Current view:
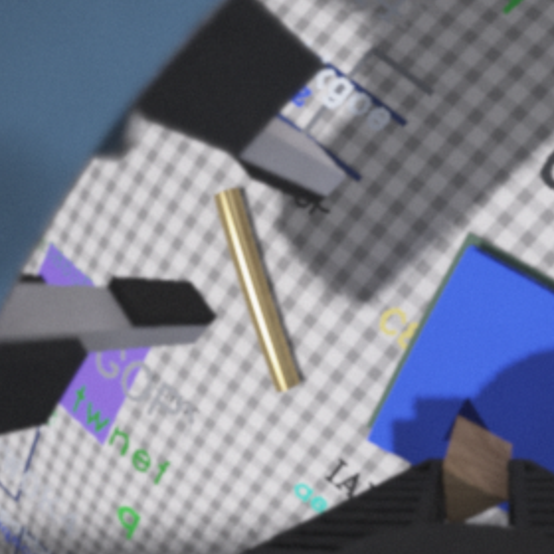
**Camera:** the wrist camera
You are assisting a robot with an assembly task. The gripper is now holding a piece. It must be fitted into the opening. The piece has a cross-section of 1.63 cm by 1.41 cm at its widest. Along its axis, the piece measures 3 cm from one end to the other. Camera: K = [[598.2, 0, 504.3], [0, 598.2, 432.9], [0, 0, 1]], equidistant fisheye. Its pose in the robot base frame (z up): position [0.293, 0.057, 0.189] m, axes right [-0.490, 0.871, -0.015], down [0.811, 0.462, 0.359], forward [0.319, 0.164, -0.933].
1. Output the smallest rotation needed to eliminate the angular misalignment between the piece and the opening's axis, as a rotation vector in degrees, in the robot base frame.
[0, -3, 0]

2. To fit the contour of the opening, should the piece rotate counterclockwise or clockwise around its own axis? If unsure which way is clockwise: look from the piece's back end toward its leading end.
Clockwise

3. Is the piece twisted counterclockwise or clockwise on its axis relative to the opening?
Counterclockwise

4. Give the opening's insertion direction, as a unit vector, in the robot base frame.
[0.00, 0.00, -1.00]

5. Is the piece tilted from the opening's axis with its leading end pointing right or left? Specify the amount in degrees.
Right, 1°

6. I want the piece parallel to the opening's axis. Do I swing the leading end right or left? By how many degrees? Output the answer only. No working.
Left, 1°

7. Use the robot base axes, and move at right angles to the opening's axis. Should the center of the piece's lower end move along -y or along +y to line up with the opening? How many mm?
-y, 1.7 mm

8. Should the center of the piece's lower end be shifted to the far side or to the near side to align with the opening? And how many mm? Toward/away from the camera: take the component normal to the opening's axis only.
Far side, 4.3 mm

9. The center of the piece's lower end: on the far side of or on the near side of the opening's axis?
Near side

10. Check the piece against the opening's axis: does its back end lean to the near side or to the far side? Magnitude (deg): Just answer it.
Far side, 3°

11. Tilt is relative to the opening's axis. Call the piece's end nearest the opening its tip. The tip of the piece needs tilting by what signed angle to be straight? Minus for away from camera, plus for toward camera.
-3°

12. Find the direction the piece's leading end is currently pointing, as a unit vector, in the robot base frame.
[-0.05, 0.00, -1.00]

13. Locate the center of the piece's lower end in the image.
(476, 443)

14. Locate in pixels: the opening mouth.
(468, 426)

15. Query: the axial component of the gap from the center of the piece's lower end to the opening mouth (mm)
23.0 mm

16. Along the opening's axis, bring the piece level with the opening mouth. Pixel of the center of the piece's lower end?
(481, 414)

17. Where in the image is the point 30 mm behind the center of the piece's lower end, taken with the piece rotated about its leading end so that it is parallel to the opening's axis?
(468, 494)
